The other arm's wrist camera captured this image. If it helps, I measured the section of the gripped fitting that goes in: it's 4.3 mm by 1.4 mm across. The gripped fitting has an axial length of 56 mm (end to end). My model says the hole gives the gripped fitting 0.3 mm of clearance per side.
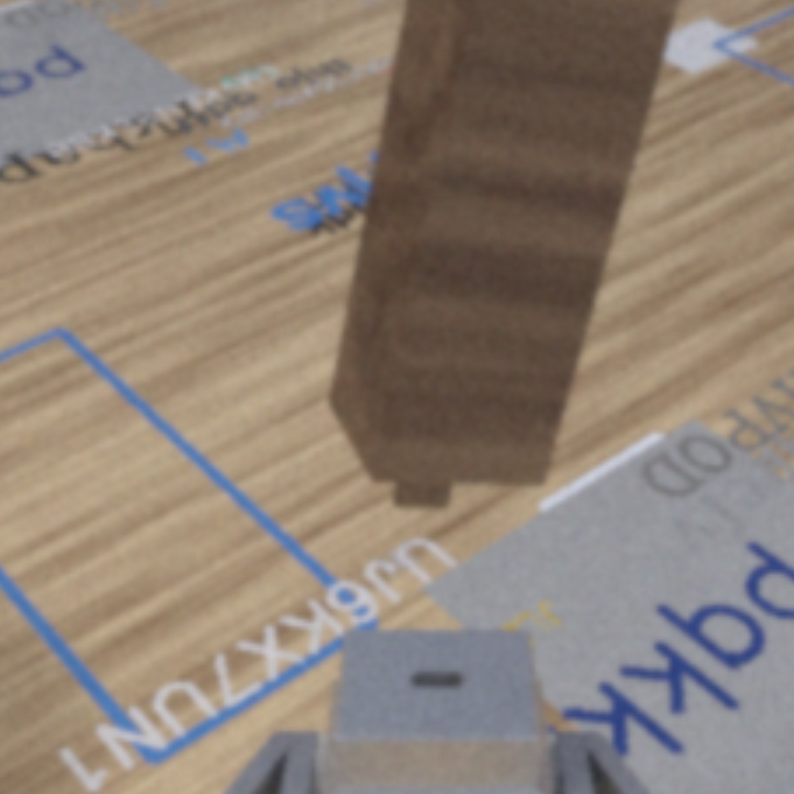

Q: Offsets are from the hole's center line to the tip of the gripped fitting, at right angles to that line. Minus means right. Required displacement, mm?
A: -1.2 mm

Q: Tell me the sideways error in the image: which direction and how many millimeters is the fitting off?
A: Left, 1.2 mm

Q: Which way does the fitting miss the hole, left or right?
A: left

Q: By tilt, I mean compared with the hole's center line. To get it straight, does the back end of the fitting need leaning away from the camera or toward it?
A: Toward the camera

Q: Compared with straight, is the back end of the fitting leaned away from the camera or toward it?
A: Away from the camera

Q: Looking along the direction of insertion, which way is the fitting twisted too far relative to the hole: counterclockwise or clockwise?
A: counterclockwise

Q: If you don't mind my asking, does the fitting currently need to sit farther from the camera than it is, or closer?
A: farther

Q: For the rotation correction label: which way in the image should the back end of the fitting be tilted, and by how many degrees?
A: Left, 12°

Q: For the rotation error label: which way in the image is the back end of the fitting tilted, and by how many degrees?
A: Right, 12°
